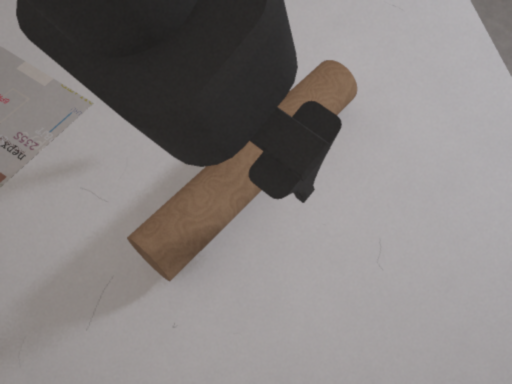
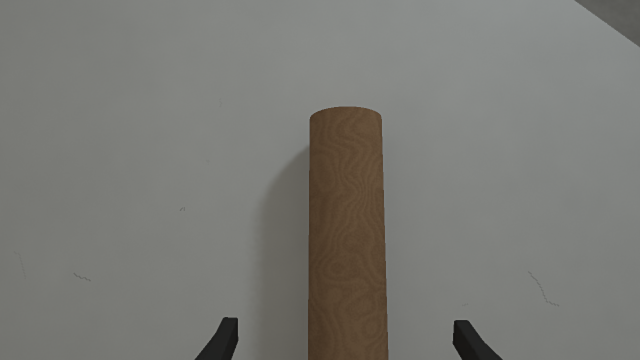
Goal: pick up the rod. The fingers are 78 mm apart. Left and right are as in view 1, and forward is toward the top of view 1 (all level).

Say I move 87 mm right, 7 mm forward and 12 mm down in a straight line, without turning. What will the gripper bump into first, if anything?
The rod
